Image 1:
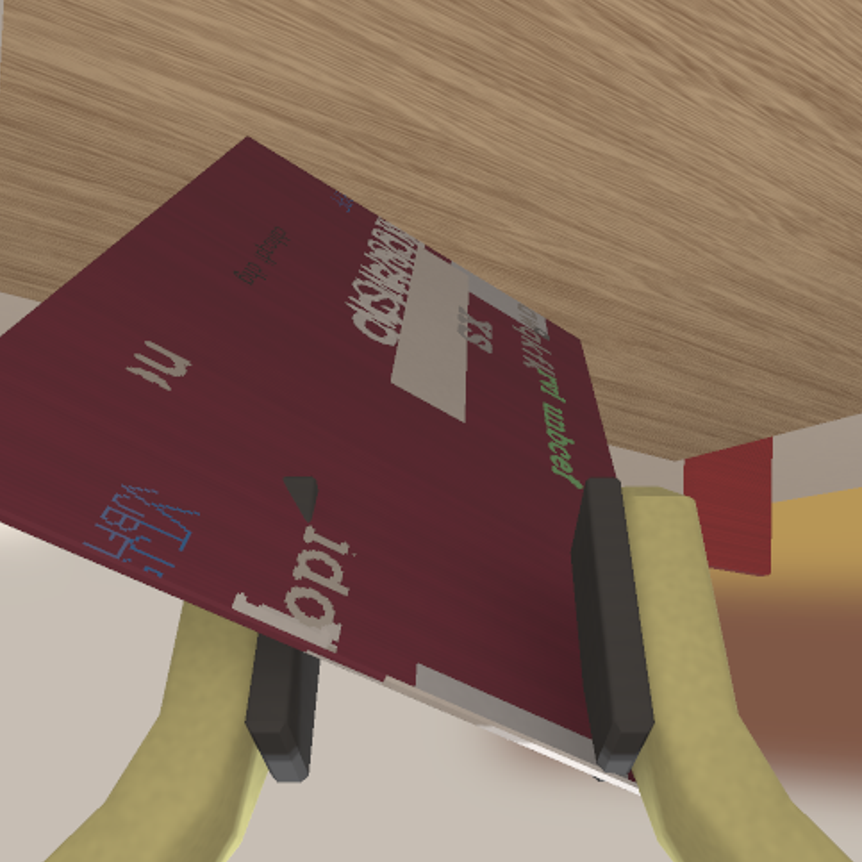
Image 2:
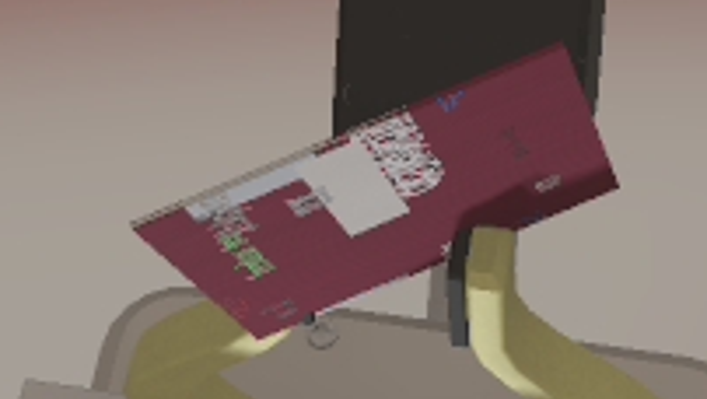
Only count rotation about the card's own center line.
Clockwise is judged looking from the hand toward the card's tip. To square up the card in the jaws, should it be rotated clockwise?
No
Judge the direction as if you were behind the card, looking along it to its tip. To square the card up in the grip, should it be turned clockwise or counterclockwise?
Counterclockwise
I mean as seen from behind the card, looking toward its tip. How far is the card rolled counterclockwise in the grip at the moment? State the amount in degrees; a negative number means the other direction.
-30
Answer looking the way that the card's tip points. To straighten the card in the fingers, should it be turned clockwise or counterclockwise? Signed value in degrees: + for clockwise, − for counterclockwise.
-30
